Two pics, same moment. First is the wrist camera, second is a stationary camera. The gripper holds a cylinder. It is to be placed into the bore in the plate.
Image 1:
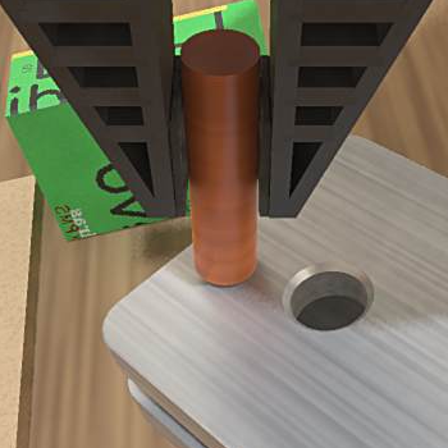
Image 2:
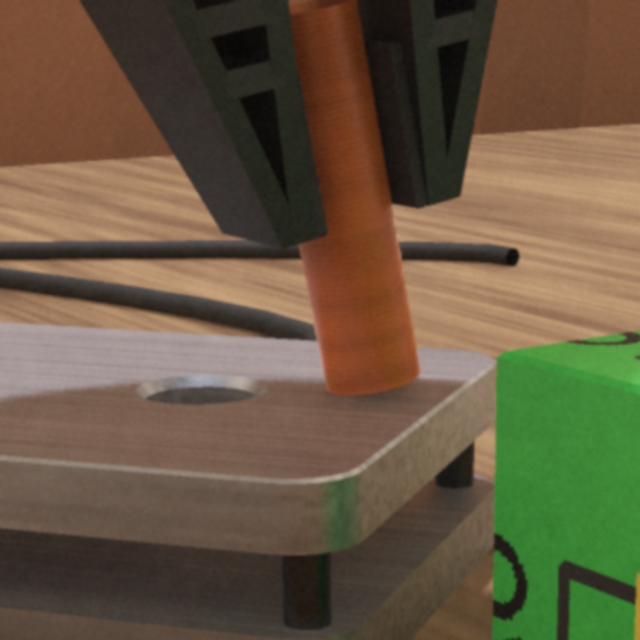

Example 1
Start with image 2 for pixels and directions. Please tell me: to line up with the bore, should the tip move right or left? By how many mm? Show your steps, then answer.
Tip at x=373, y=379, bore at x=201, y=389
Gap along the axis ≈ 1.2 mm
Pushed straight in, it lands at x=373, y=389
Its miss has a component of 172.4 px right
Scale that way ≈ 8.57 px/mm
Offset = 172.4 / 8.57 = 20.1 mm
Final answer: 20.1 mm left
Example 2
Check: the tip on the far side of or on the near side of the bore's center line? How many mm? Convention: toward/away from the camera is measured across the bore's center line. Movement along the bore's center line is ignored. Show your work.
Image 2: tip at x=373, y=379, bore at x=201, y=389
Image 1: tip at x=225, y=261, bore at x=327, y=295
Let g be the gap along the axis, d the offset away from image 2's camera, and s the offset to the right in image 2
s ≈ 20.1 mm
In image 2 it looks 0.7 mm out along the axis: 0.98 g + 0.22 d - 0.01 s = 0.7
In image 1 it looks 9.0 mm out along the axis: 0.66 g - 0.66 d + 0.37 s = 9.0
Solving: g = 1.2 mm, d = -1.2 mm
Final answer: 1.2 mm to the near side
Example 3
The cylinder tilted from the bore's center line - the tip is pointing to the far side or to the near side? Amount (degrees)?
4 degrees to the far side
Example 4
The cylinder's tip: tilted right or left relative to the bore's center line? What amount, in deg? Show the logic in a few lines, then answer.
Tip at x=373, y=379
30 mm back along its center line: x=326, y=123
If it were straight, that would be at x=372, y=117
The difference has a component of 46.1 px left
At about 8.96 px/mm, that's 46.1 / 8.96 = 5.1 mm
Its back end leans asin(5.1 / 30) = 10° that way, so its tip points right
Final answer: 10 degrees right
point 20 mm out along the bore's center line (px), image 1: x=313, y=209
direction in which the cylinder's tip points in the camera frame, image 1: [0.00, 0.61, 0.79]
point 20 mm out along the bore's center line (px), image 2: x=195, y=217
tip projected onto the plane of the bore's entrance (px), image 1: x=226, y=265
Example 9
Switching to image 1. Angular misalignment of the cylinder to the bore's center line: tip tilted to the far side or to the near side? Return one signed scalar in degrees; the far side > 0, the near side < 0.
3
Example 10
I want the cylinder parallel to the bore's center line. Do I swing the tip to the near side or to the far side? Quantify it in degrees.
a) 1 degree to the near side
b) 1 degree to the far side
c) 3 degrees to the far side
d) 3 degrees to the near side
d
